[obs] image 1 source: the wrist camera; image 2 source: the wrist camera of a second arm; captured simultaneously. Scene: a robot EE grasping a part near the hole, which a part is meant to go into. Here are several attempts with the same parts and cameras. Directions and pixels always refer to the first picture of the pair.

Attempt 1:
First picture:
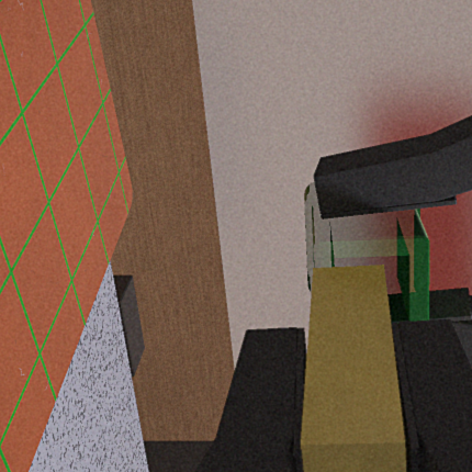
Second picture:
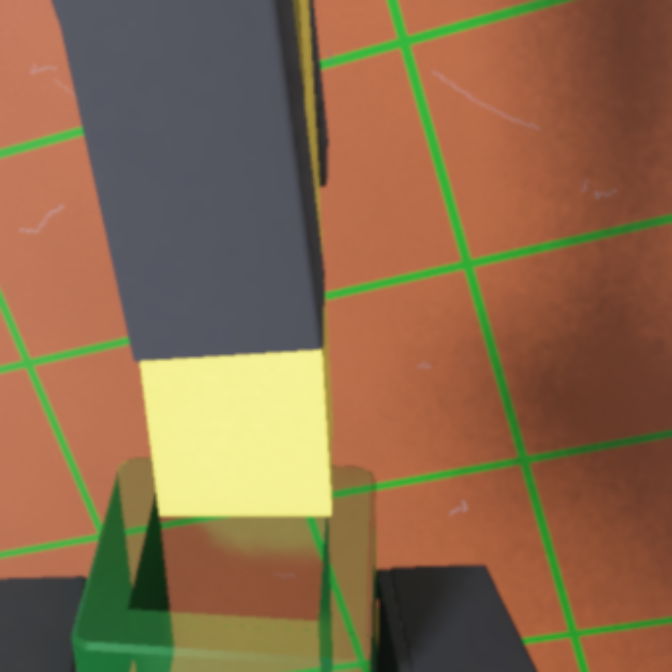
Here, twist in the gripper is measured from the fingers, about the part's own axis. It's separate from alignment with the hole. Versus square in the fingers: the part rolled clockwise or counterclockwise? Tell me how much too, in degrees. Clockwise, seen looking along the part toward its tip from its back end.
0.1° counterclockwise

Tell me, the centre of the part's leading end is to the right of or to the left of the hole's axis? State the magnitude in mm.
4.3 mm left

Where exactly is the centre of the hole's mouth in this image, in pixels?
(372, 290)

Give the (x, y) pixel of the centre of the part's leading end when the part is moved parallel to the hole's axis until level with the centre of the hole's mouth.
(348, 285)

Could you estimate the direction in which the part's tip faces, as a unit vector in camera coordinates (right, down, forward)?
[0.07, -0.32, 0.95]

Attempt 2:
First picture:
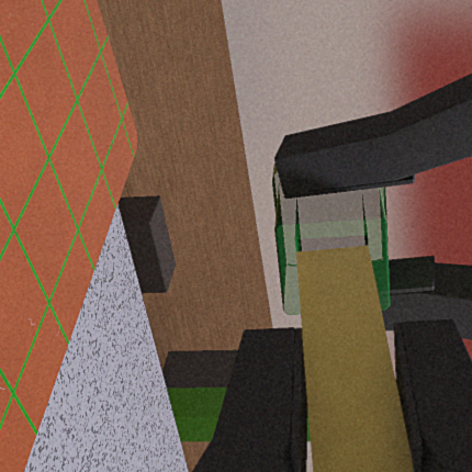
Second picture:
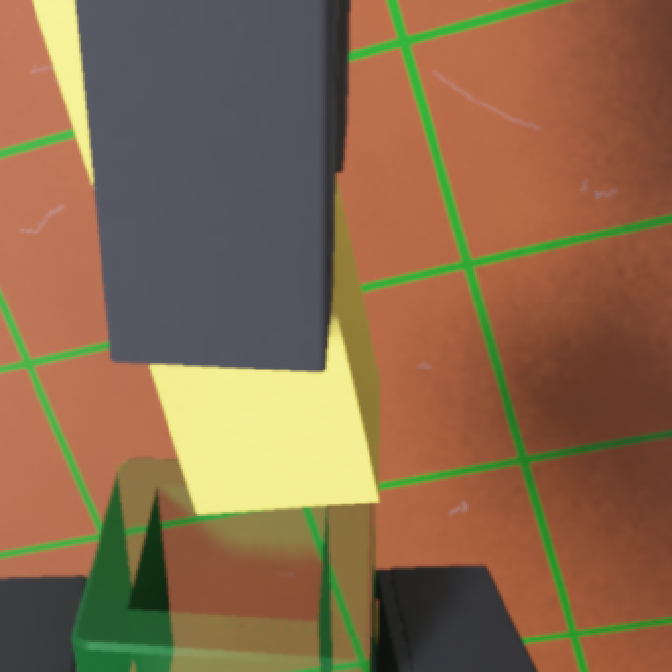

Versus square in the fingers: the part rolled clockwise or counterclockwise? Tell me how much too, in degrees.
0.3° clockwise

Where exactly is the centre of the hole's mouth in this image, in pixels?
(333, 268)

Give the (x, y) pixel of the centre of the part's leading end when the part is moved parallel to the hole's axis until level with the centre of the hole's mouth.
(332, 245)

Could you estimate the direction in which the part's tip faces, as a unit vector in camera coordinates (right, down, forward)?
[-0.03, -0.53, 0.85]

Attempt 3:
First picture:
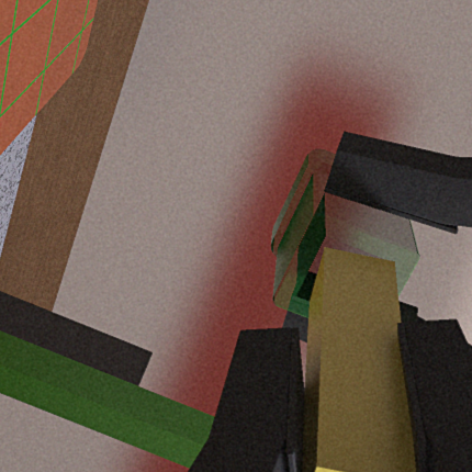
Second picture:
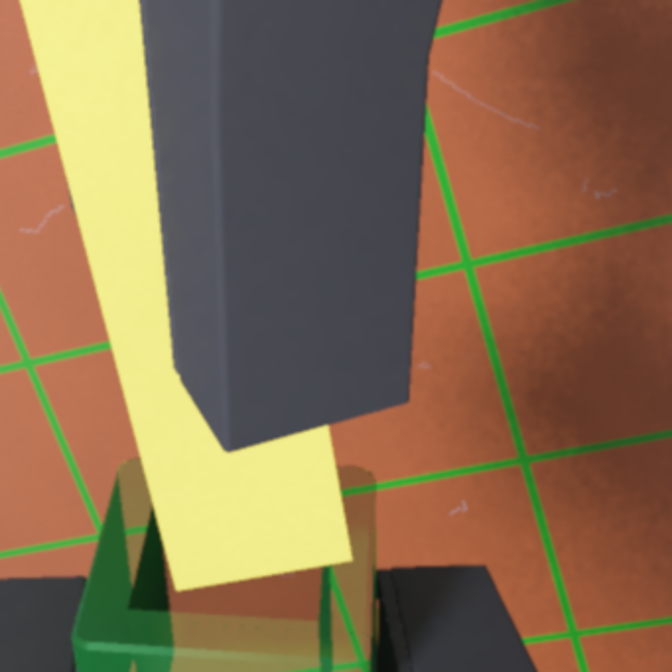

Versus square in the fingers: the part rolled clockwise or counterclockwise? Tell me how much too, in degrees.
16.4° clockwise

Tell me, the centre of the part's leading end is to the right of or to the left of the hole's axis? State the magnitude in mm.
1.1 mm right

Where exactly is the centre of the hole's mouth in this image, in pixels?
(345, 280)

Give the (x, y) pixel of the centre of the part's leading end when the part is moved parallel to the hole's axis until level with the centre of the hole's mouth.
(350, 271)

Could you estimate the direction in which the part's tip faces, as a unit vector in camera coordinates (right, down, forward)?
[0.07, -0.47, 0.88]
